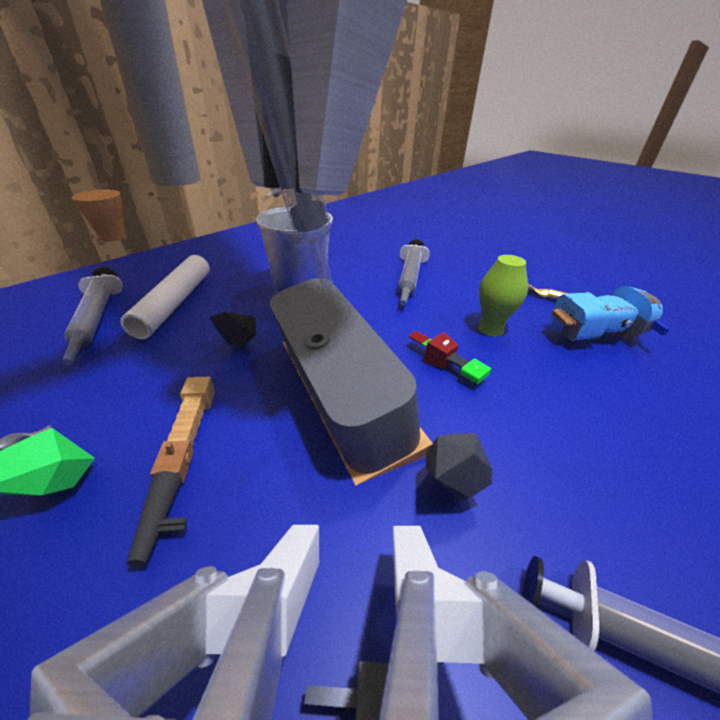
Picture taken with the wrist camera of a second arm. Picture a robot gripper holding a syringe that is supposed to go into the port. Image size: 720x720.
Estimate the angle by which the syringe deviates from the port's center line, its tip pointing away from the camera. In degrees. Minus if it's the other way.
-0.8
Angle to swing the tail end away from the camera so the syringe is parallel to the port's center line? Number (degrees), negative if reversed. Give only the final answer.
-0.8
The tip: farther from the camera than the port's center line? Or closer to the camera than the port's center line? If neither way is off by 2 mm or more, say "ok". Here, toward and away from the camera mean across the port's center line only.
closer
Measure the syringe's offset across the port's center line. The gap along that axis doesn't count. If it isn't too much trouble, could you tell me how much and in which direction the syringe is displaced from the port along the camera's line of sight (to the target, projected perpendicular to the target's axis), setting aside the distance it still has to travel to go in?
4.5 mm toward the camera
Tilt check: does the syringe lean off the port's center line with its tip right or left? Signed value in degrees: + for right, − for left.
+0.5
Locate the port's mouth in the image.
(317, 338)
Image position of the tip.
(327, 284)
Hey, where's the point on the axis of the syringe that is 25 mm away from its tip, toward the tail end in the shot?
(311, 225)
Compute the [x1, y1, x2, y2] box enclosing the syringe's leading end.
[322, 281, 333, 288]
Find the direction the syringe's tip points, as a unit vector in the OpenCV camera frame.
[0.17, 0.73, 0.66]
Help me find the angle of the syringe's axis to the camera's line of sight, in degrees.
59.7
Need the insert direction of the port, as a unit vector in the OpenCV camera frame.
[0.16, 0.72, 0.67]
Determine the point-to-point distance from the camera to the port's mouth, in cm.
16.8 cm
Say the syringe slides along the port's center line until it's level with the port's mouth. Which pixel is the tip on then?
(341, 337)
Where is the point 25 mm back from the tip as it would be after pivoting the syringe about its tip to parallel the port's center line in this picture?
(312, 225)
